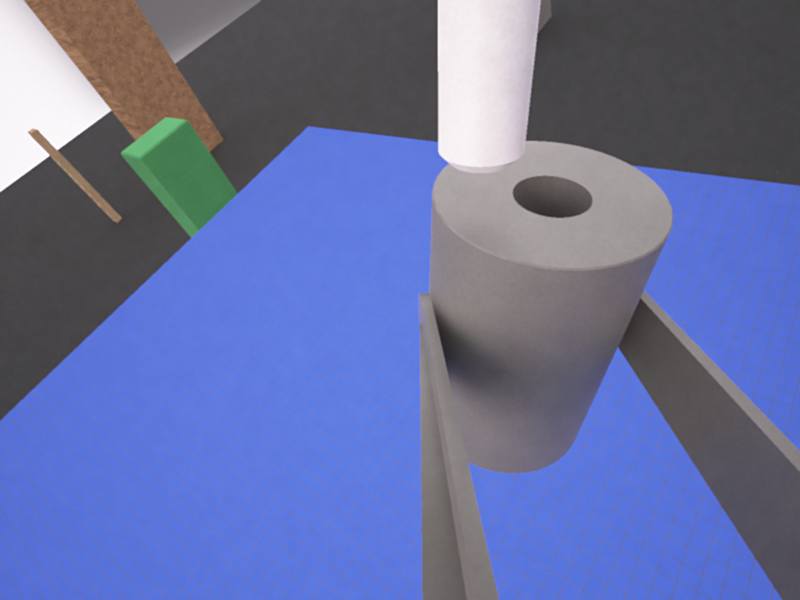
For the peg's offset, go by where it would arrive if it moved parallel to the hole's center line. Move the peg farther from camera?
Yes
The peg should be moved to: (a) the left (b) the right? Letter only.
b
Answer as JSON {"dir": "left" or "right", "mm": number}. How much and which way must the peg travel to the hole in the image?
{"dir": "right", "mm": 13.9}
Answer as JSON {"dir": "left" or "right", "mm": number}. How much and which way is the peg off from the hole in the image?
{"dir": "left", "mm": 13.9}
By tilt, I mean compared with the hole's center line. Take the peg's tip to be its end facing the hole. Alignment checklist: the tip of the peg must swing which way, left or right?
left
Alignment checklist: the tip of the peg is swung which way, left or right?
right
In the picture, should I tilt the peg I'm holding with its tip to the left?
Yes
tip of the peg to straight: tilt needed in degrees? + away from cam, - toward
+5°
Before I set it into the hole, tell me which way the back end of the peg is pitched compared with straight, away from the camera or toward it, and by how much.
Away from the camera by 5°
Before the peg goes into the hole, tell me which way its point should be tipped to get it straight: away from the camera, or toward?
Away
